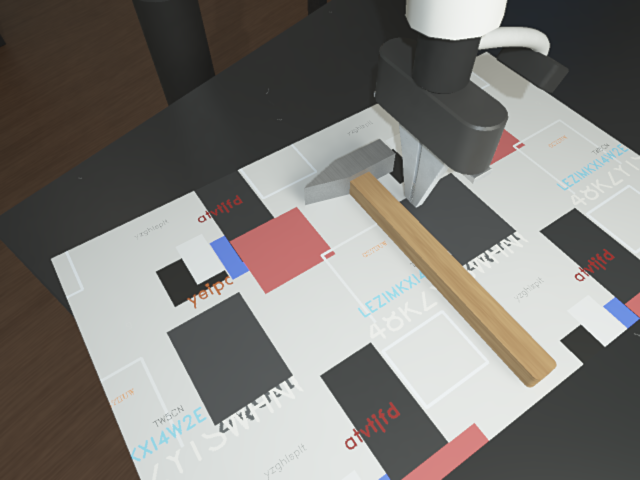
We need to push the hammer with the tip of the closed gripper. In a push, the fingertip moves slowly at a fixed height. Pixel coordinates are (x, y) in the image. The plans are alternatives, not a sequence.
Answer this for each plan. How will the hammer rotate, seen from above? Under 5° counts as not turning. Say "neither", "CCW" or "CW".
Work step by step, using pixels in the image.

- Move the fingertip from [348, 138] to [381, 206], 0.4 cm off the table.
Center of mass: [364, 182]
Looking along the push, its line passes 0.8 cm left of the center of mass.
Pushing on the left turns it clockwise.
Answer: CW

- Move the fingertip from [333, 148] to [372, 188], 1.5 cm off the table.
Center of mass: [364, 182]
The line of the push goes through the center of mass.
That leaves almost no lever to turn it.
Answer: neither

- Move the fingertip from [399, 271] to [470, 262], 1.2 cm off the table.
Center of mass: [364, 182]
Looking along the push, its line passes 10.2 cm right of the center of mass.
Pushing on the right turns it counterclockwise.
Answer: CCW

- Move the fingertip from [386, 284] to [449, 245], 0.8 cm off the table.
Center of mass: [364, 182]
Looking along the push, its line passes 9.8 cm right of the center of mass.
Pushing on the right turns it counterclockwise.
Answer: CCW

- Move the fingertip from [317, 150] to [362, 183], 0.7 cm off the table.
Center of mass: [364, 182]
Looking along the push, its line passes 0.1 cm left of the center of mass.
That leaves almost no lever to turn it.
Answer: neither

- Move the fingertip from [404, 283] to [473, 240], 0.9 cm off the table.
Center of mass: [364, 182]
Looking along the push, its line passes 10.7 cm right of the center of mass.
Pushing on the right turns it counterclockwise.
Answer: CCW
